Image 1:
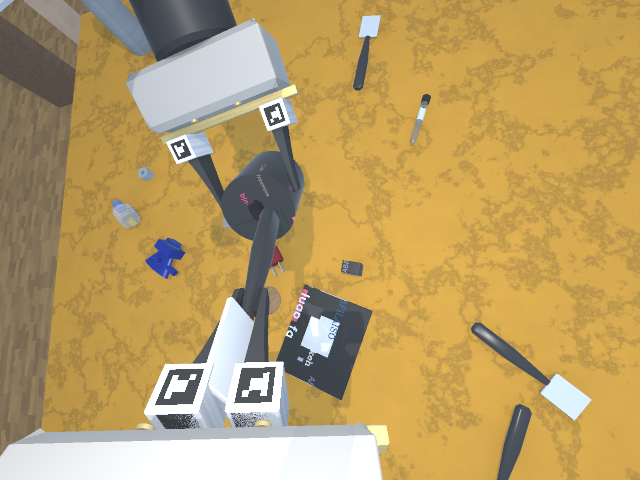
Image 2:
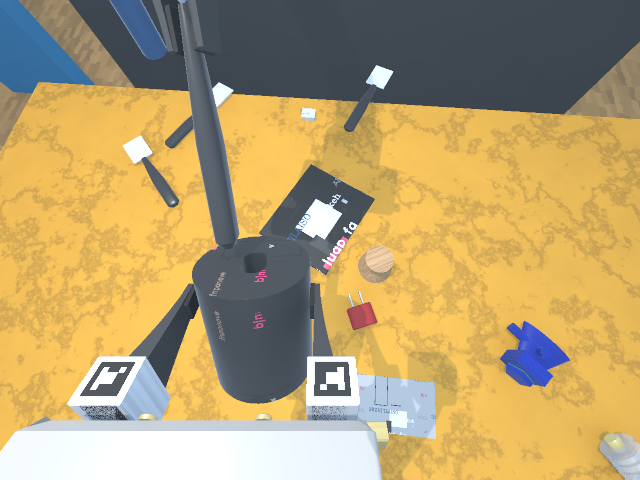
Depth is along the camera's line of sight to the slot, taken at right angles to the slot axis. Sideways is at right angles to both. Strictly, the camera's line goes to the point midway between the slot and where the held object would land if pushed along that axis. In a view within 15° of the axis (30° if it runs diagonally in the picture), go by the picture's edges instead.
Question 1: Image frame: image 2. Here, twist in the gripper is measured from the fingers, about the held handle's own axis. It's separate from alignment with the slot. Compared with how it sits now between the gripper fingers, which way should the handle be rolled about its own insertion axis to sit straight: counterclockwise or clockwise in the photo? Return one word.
clockwise

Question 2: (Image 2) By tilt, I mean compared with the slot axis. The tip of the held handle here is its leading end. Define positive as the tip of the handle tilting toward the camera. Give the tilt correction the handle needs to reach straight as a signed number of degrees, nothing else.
-6

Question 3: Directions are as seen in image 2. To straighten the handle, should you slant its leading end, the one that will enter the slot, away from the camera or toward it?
away

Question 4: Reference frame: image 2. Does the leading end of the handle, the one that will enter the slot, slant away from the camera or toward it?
toward

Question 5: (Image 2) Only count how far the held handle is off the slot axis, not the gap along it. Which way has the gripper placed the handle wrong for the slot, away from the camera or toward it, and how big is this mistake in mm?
Away from the camera, 6 mm.

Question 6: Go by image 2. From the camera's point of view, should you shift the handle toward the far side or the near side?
The near side

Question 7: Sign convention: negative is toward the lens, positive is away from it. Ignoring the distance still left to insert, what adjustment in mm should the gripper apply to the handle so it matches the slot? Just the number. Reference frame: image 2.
-6

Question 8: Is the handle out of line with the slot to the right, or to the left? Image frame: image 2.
left

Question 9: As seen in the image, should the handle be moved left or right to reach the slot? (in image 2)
Right
